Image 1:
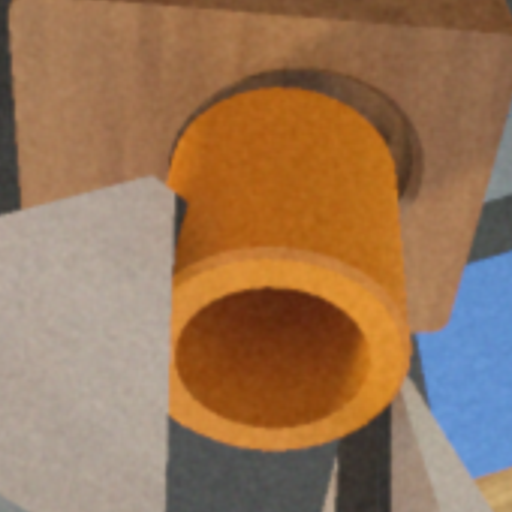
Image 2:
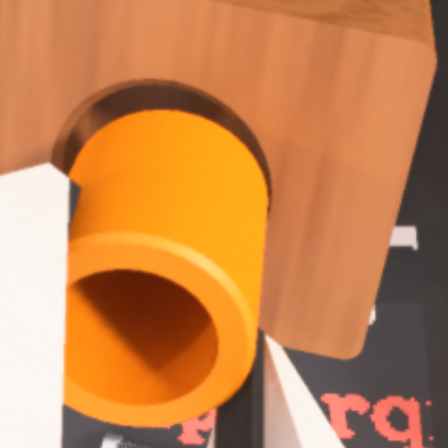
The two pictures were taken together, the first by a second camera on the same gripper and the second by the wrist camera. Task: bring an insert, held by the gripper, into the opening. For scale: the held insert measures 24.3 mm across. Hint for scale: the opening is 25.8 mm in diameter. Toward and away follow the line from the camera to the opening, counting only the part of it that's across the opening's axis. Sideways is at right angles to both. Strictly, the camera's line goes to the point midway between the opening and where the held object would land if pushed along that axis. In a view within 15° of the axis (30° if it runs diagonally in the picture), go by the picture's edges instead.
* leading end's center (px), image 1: (283, 186)
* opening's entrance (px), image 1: (297, 175)
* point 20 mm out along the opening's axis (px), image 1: (309, 304)
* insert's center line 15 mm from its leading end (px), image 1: (278, 274)
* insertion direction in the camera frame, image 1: [-0.12, -0.64, 0.75]
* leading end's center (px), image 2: (168, 200)
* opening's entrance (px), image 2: (159, 186)
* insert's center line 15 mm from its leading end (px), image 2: (150, 270)
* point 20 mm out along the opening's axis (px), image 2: (118, 266)
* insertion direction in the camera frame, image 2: [0.12, -0.43, 0.89]
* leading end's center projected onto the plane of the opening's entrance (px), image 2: (172, 191)
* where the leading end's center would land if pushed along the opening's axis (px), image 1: (282, 172)

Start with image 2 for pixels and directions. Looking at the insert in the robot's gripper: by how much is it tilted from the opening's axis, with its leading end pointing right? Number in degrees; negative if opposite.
-6

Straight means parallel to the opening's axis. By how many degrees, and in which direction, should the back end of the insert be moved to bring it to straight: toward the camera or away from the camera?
2°, toward the camera

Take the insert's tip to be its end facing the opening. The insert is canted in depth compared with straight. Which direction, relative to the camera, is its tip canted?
Toward the camera
